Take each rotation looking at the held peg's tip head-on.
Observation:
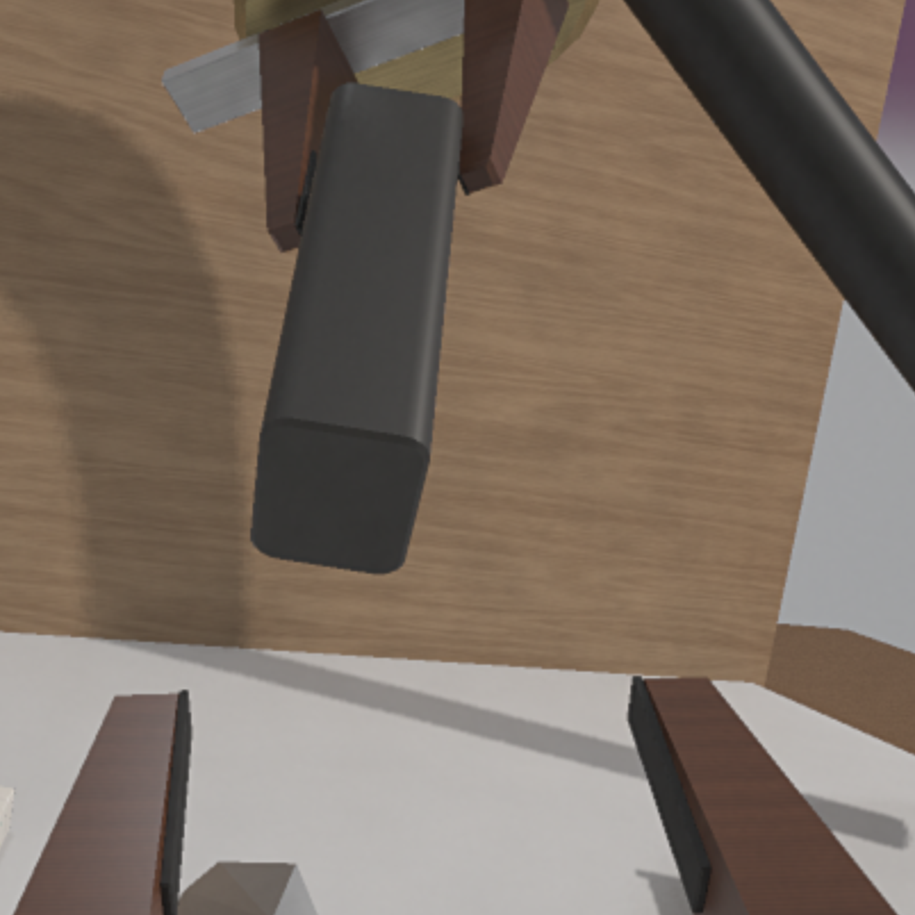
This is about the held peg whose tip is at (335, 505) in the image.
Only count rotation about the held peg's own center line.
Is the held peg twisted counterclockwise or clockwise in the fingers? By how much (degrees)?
Clockwise, 32.0°
